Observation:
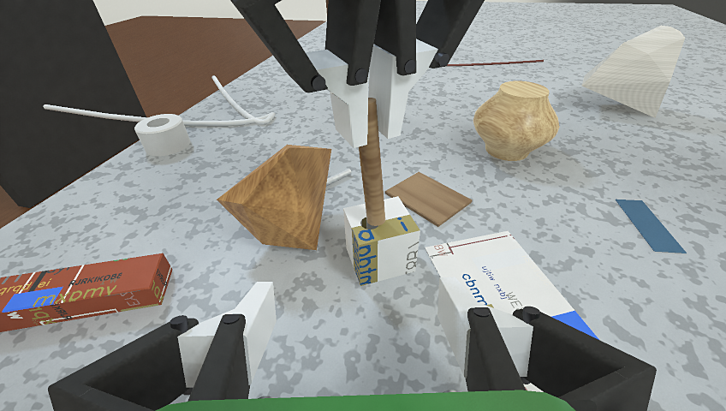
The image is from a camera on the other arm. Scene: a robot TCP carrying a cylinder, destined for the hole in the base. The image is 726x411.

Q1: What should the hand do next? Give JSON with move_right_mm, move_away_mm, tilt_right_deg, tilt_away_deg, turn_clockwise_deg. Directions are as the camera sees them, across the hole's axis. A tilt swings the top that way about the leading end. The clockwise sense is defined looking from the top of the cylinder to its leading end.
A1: {"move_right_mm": -3.2, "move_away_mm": -0.1, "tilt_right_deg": 5, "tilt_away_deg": -6, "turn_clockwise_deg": 0}
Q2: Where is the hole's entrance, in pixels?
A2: [370, 222]
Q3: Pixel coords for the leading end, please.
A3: [376, 220]
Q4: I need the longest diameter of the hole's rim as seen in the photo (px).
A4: 19
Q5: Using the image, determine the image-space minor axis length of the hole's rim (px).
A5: 13
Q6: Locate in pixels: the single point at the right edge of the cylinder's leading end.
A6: [385, 219]
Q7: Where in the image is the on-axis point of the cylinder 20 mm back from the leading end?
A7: [372, 185]
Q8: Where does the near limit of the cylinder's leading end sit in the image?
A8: [376, 225]
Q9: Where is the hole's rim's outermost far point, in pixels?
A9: [370, 216]
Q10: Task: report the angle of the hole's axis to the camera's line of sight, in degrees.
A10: 48
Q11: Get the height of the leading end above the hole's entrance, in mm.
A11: 1.7
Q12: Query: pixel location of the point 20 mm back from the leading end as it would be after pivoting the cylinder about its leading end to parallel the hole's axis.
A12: [376, 187]
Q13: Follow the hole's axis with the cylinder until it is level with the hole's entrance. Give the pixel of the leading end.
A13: [376, 222]
